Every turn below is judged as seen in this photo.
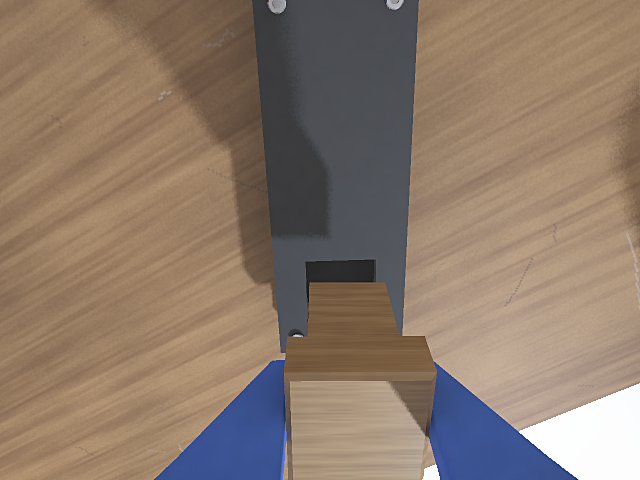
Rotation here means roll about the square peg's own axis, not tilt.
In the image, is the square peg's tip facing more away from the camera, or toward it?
away
